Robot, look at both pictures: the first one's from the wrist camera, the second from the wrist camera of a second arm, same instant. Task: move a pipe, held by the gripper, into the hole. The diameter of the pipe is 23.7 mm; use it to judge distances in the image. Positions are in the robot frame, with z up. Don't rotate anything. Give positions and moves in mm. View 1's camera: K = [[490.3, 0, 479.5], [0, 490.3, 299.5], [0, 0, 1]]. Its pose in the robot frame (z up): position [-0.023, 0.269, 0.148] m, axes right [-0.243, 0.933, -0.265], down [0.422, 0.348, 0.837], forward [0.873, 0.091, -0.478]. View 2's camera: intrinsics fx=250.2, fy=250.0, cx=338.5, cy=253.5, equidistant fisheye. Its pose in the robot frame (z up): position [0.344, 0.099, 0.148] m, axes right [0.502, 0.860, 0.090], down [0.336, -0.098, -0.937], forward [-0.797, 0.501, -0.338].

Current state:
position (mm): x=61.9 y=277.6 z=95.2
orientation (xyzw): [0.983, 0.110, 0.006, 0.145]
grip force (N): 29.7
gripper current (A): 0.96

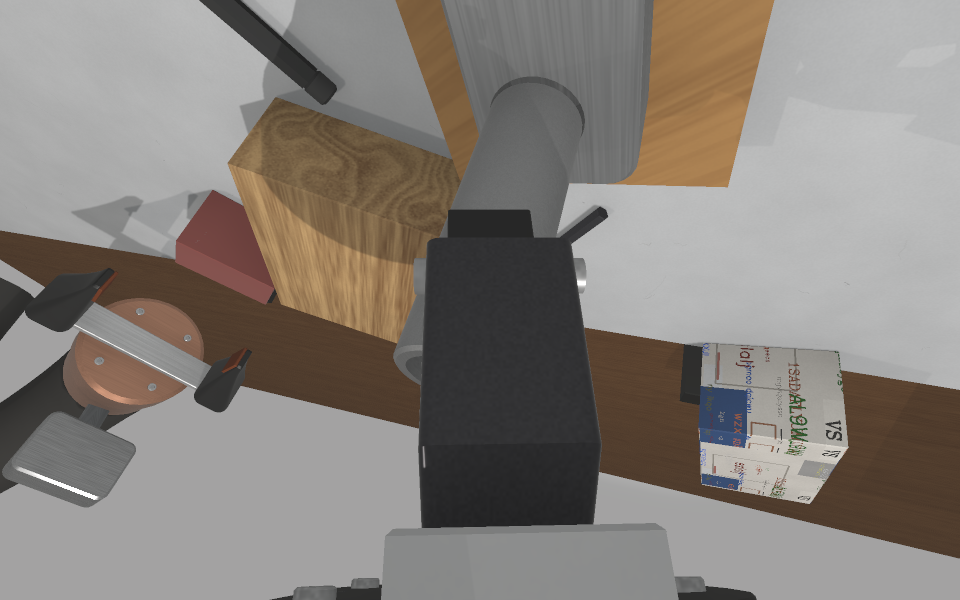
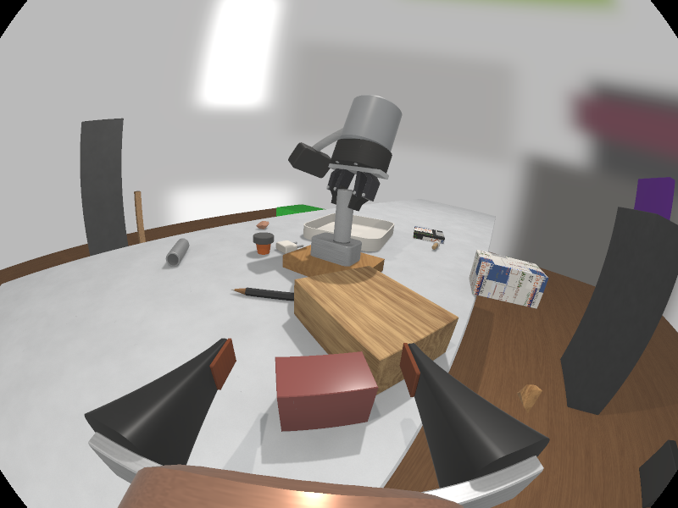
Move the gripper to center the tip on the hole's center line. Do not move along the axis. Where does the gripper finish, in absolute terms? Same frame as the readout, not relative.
x=61.9 y=277.6 z=95.2
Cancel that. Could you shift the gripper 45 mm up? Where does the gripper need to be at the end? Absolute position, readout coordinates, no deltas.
x=61.9 y=277.6 z=140.2
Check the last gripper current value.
0.96 A
